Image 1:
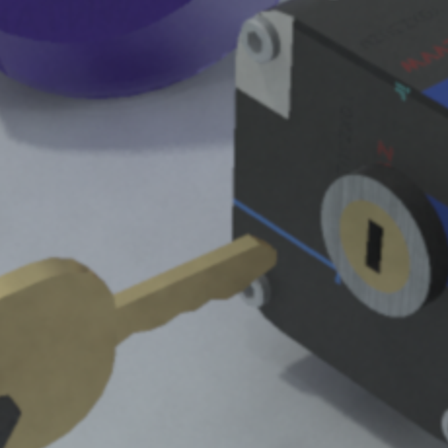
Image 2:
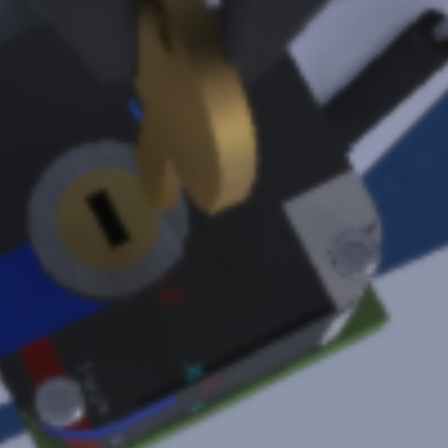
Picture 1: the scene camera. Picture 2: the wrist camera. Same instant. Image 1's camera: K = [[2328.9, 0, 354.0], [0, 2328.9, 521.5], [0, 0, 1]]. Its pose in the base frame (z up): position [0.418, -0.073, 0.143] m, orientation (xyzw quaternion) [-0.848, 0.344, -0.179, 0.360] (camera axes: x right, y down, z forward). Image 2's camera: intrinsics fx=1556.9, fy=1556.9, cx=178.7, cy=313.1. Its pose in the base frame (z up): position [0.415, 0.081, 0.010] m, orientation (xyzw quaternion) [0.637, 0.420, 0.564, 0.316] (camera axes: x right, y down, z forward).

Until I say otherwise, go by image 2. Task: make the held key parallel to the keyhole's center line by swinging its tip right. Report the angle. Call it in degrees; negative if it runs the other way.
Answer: 4
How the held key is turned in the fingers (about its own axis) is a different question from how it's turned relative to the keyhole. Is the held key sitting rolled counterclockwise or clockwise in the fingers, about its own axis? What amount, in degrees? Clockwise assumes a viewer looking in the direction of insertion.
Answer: 24 degrees counterclockwise
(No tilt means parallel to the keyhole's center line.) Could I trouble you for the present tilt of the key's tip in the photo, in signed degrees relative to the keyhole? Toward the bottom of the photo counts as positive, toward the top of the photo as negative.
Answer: +2°
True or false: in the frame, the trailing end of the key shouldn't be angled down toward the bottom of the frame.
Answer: False
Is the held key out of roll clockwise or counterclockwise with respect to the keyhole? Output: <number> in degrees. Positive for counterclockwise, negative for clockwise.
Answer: -3
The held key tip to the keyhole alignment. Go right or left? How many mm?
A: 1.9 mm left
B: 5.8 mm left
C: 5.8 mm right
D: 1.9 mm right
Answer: B
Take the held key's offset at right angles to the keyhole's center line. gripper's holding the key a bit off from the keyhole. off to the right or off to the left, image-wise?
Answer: to the right
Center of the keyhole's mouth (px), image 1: [374, 246]
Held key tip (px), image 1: [270, 253]
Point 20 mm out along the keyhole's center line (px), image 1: [263, 306]
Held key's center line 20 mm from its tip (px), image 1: [145, 309]
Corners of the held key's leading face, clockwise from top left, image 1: [265, 241], [276, 251], [275, 264], [264, 254]
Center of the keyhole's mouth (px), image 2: [107, 218]
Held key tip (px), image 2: [152, 189]
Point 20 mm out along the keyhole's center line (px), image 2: [100, 174]
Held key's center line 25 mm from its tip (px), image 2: [165, 115]
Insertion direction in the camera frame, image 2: [0.00, 0.19, 0.98]
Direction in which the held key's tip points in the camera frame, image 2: [-0.07, 0.22, 0.97]
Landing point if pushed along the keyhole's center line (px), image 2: [154, 218]
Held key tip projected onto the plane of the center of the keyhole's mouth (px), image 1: [348, 212]
